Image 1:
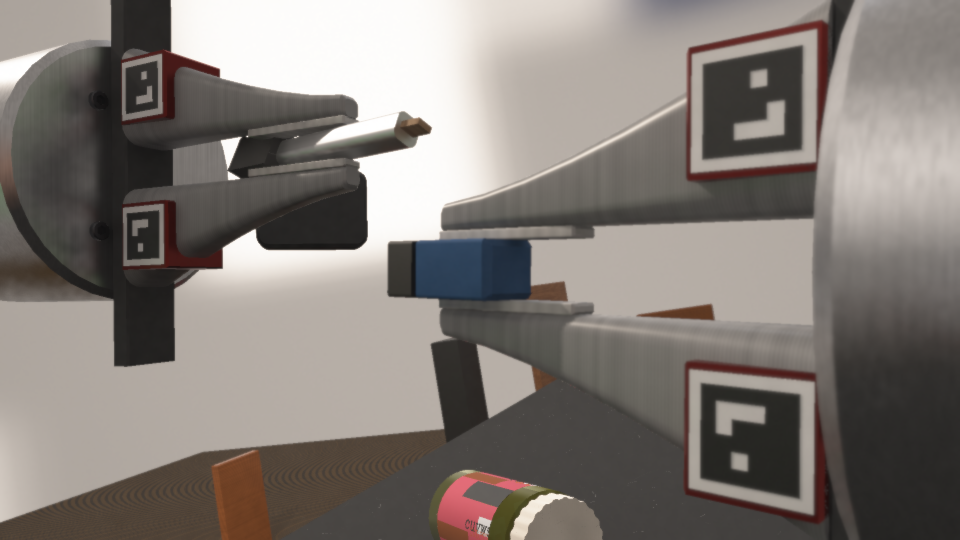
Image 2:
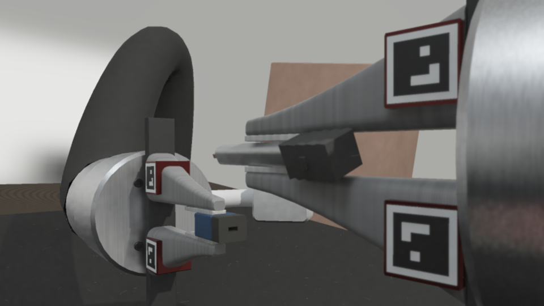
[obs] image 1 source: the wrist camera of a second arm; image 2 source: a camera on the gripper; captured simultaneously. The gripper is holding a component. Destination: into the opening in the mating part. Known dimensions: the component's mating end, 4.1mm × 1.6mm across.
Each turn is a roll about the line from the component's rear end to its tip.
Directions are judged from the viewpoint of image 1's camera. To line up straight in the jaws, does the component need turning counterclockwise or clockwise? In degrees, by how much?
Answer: counterclockwise, 23°
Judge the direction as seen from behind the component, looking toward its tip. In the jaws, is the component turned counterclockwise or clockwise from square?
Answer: counterclockwise
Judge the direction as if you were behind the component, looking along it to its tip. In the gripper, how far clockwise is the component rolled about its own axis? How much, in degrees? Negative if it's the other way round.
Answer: -23
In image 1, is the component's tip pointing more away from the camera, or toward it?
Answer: toward
